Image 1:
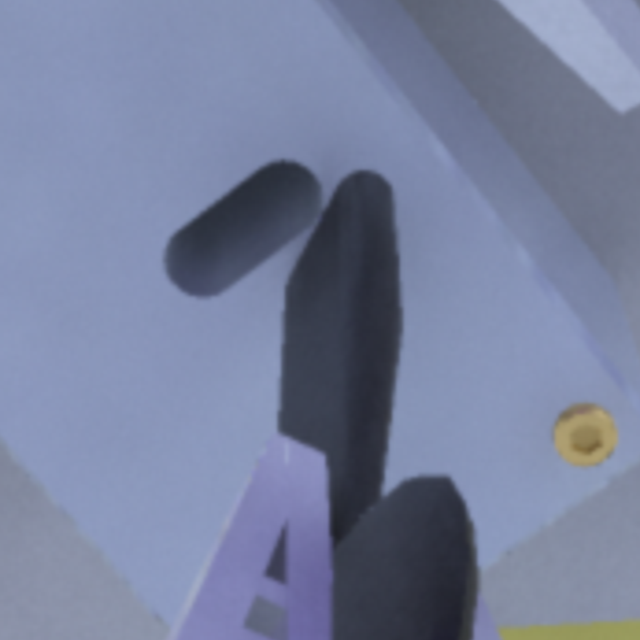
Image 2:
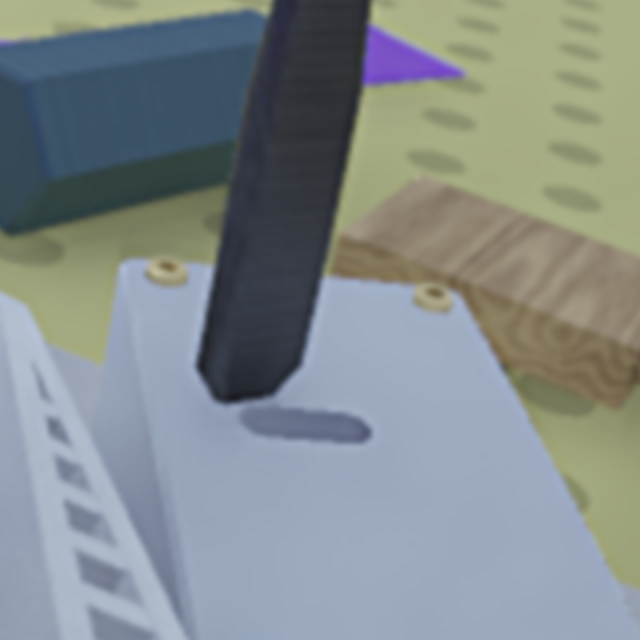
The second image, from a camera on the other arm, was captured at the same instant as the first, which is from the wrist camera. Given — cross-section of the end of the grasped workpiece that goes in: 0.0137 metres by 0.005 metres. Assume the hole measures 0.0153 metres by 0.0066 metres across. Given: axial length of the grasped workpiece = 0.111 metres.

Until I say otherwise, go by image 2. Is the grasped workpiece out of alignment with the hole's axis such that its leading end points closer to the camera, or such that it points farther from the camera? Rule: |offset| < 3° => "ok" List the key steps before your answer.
Leading end at (243, 394)
30 mm back along its center line: (295, 143)
If it were straight, that would be at (295, 143)
The difference has a component of 0.0 px closer to the camera
At about 3.37 px/mm, that's 0.0 / 3.37 = 0.0 mm
Its rear end leans asin(0.0 / 30) = 0° that way
Answer: ok
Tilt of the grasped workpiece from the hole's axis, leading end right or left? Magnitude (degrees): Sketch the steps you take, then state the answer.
Leading end at (243, 394)
30 mm back along its center line: (295, 143)
If it were straight, that would be at (295, 143)
The difference has a component of 0.0 px left
At about 9.76 px/mm, that's 0.0 / 9.76 = 0.0 mm
Its rear end leans asin(0.0 / 30) = 0° that way
Answer: 0°
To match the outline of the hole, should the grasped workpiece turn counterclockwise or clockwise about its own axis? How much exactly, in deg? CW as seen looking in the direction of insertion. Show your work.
Across its leading end, its midline runs from (212, 399) to (272, 389)
Matched to the hole, that would run from (207, 391) to (278, 397)
So it's rolled about 25° counterclockwise
Answer: clockwise, 25°
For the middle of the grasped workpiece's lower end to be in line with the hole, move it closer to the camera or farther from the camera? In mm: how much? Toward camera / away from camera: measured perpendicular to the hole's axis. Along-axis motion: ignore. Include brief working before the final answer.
Image 2: leading end at (243, 394), hole at (305, 424)
Image 1: leading end at (339, 231), hole at (243, 229)
Let g be the gap along the axis, d the offset away from image 2's camera, and s the offset to the right in image 2
s ≈ -7.5 mm
In image 2 it looks 1.5 mm out along the axis: 0.87 g + 0.5 d + 0.01 s = 1.5
In image 1 it looks -0.8 mm out along the axis: 0.29 g + 0.84 d + 0.45 s = -0.8
Solving: g = 0.1 mm, d = 3.0 mm
Answer: closer, 3.0 mm
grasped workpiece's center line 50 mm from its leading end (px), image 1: (340, 452)
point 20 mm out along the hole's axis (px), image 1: (234, 306)
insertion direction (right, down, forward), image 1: [0.00, -0.41, 0.91]
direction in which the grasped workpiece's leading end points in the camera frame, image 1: [0.00, -0.41, 0.91]
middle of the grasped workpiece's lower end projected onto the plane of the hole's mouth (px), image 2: (242, 395)
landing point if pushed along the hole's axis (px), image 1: (339, 230)
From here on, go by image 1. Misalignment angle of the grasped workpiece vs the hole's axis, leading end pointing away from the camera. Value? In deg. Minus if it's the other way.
0
